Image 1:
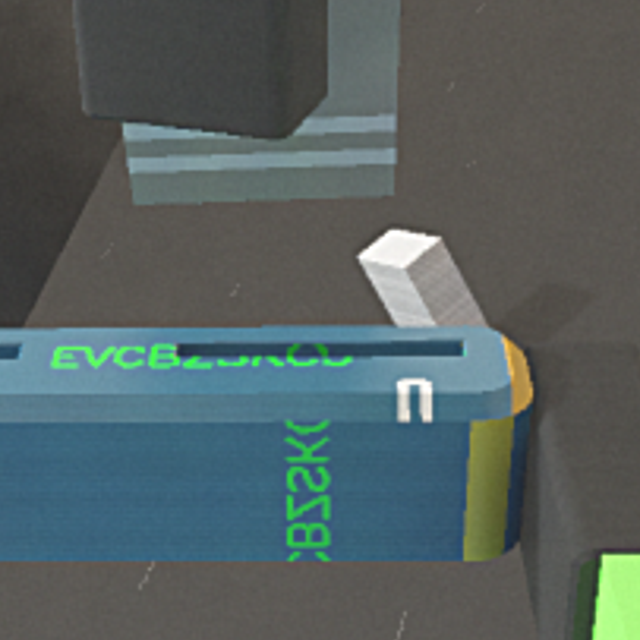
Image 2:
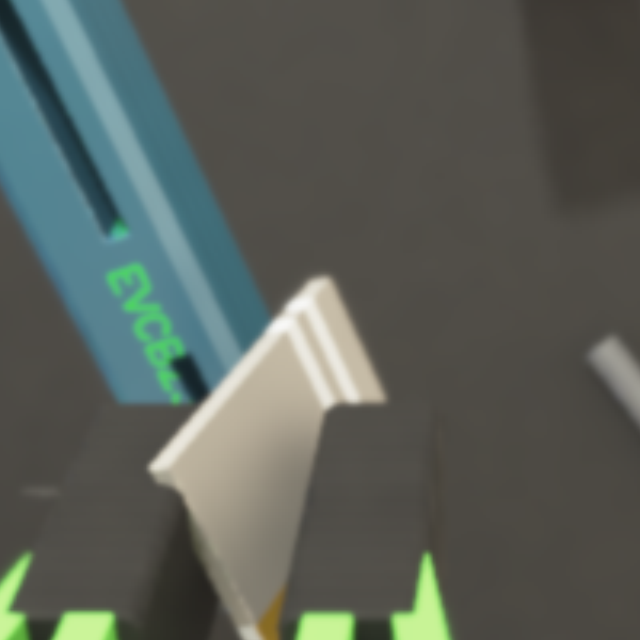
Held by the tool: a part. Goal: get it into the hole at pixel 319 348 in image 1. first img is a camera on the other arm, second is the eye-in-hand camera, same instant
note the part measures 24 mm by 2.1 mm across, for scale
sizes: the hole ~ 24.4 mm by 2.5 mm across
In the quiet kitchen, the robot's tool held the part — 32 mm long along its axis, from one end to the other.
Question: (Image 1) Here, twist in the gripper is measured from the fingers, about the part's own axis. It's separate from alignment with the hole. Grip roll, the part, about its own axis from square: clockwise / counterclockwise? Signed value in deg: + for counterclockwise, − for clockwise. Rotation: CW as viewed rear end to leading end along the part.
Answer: 21
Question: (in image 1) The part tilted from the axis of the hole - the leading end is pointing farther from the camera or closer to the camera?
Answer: farther
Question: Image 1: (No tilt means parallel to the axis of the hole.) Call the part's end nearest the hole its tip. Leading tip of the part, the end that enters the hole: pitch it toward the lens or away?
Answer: Toward the lens
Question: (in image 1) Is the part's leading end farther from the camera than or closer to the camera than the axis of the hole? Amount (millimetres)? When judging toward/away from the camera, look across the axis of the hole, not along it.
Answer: farther, 18.6 mm
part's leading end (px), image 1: (263, 194)
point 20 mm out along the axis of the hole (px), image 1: (319, 126)
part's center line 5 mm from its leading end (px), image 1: (261, 153)
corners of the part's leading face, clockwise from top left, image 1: (135, 190), (392, 181), (393, 197), (134, 206)
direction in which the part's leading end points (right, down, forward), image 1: [0.05, 0.60, 0.80]
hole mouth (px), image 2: (230, 456)
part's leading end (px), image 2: (371, 387)
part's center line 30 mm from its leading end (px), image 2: (234, 572)
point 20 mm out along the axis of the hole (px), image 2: (198, 561)
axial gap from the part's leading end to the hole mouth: 5.9 mm
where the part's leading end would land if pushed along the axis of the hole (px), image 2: (375, 360)
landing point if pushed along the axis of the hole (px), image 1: (264, 251)
